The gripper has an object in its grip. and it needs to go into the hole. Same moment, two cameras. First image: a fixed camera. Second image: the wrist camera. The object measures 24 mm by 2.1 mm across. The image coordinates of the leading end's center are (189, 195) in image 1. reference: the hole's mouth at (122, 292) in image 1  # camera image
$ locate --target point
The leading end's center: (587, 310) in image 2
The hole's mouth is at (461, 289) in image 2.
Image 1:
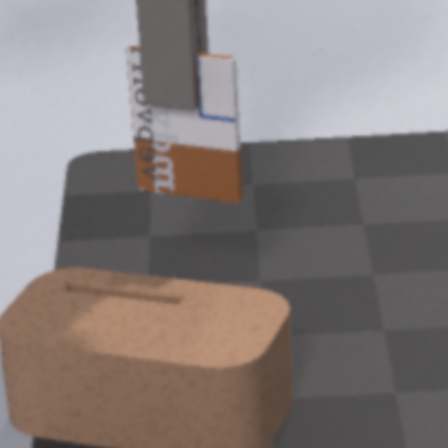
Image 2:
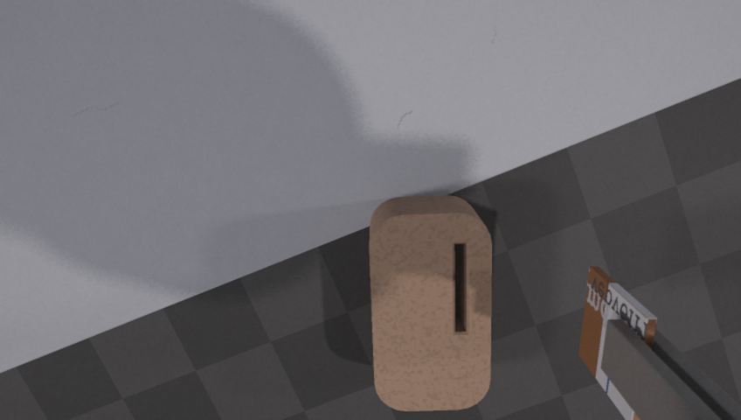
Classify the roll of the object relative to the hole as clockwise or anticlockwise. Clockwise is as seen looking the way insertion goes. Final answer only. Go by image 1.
clockwise

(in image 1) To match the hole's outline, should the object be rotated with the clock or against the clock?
against

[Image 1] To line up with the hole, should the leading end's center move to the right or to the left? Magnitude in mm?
15.7 mm left

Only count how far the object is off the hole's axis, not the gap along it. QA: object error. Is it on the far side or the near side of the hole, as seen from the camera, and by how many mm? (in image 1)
Far side, 27.1 mm

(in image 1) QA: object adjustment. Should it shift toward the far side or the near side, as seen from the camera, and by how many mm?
Near side, 27.1 mm
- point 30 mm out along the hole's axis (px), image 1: (110, 157)
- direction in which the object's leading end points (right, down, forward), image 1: [0.06, 0.82, 0.57]
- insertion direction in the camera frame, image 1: [0.06, 0.82, 0.57]
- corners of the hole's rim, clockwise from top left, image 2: (454, 244), (466, 244), (466, 332), (455, 333)
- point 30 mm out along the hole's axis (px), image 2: (481, 339)
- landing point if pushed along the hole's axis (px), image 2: (577, 299)
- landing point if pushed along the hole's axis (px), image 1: (192, 228)

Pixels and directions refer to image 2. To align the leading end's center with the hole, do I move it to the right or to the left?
left
